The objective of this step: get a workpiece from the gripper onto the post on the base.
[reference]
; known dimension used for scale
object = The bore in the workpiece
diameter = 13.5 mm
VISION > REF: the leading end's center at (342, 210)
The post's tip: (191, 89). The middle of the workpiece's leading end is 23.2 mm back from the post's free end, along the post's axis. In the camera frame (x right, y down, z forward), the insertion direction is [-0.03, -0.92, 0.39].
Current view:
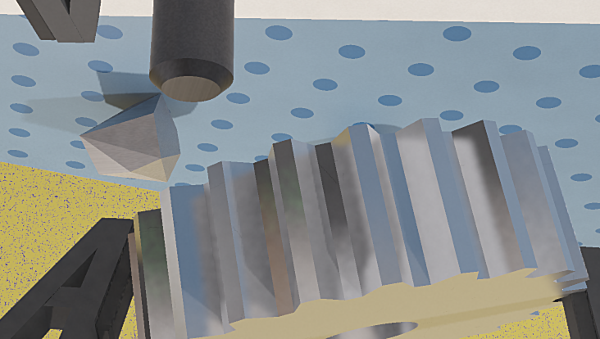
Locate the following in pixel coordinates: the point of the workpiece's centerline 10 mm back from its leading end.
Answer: (356, 280)
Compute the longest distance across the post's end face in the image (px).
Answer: 59
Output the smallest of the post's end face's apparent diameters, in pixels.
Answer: 26
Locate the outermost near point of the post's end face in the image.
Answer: (188, 76)
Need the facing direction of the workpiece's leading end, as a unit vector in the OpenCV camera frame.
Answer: [-0.19, -0.91, 0.38]
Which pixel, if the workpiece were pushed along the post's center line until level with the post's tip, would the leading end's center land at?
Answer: (336, 62)
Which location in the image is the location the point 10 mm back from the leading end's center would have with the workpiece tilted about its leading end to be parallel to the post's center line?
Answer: (345, 281)
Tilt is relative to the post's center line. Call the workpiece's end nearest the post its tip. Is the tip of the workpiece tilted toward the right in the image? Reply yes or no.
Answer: no
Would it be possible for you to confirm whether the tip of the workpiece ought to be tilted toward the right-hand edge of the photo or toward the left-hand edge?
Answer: It ought to be tilted toward the right-hand edge.
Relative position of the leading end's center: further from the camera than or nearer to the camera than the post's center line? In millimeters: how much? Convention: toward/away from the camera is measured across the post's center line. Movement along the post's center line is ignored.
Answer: 9.4 mm nearer
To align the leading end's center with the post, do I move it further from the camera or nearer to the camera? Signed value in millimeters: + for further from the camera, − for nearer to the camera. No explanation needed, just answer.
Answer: 9.4
